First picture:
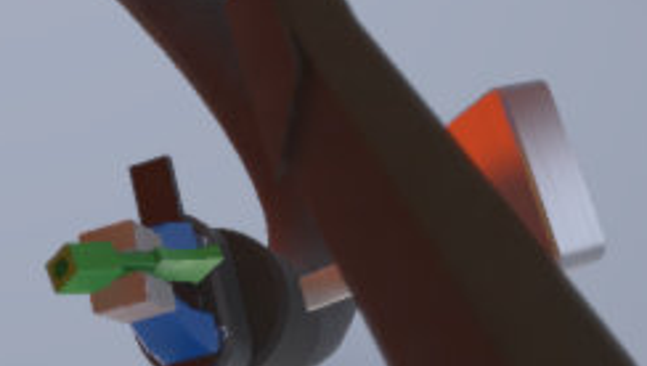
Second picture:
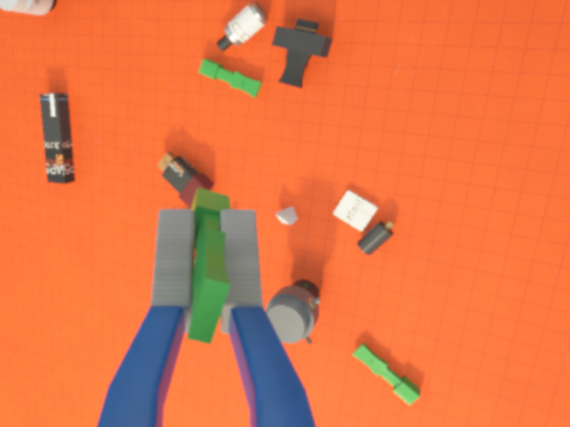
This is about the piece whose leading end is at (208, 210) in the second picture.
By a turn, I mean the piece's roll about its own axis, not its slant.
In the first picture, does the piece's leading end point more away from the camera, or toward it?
Toward
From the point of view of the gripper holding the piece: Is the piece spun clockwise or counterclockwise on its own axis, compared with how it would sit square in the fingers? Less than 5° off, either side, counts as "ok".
Clockwise
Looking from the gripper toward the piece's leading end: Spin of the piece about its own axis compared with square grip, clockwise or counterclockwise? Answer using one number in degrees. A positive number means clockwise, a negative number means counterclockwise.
15.1
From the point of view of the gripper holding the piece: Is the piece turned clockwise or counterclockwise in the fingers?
Clockwise
